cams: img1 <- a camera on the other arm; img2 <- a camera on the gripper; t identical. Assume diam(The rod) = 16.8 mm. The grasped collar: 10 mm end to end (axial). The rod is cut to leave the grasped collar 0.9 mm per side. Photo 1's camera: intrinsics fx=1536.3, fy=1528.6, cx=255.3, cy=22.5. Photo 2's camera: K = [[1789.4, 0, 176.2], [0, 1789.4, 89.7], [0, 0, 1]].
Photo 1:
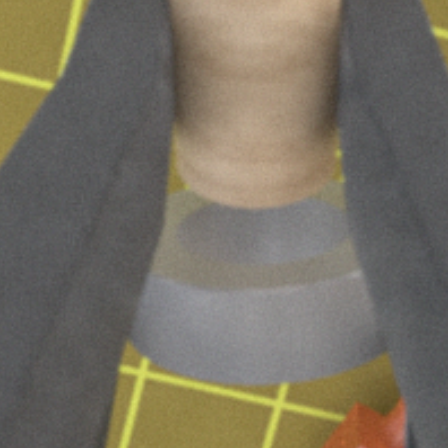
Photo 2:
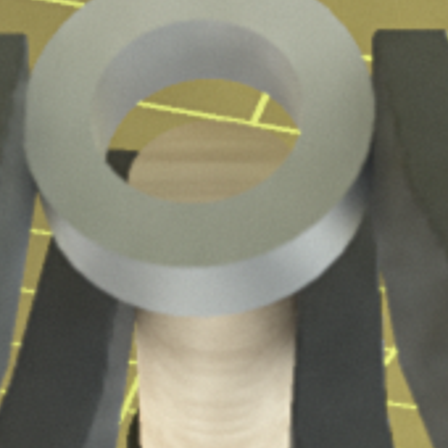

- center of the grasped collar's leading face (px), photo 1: (263, 227)
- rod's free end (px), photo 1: (256, 159)
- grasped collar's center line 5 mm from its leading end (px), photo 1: (266, 271)
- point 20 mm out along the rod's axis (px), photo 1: (257, 304)
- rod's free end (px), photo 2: (216, 181)
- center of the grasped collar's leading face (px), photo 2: (205, 165)
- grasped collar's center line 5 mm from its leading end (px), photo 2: (200, 137)
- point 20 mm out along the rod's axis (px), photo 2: (216, 23)
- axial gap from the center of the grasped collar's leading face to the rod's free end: 6.1 mm
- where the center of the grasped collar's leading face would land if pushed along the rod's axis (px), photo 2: (205, 210)
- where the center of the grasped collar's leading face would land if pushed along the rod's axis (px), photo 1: (263, 180)
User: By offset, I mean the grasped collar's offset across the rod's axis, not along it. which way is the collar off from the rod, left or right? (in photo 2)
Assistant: left
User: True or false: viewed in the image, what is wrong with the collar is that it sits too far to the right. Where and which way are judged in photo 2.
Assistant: False
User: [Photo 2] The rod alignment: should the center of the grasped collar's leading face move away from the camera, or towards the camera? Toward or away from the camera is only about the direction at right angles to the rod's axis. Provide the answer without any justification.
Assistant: away
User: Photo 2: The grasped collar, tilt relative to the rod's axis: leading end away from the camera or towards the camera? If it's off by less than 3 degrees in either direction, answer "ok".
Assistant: away
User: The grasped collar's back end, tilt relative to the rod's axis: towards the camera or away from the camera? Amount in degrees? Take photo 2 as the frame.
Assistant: 15 degrees towards
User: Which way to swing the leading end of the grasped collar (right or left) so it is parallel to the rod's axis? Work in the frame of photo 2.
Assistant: left
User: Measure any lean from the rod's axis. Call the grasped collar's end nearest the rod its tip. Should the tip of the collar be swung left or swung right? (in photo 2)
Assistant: It should be swung left.
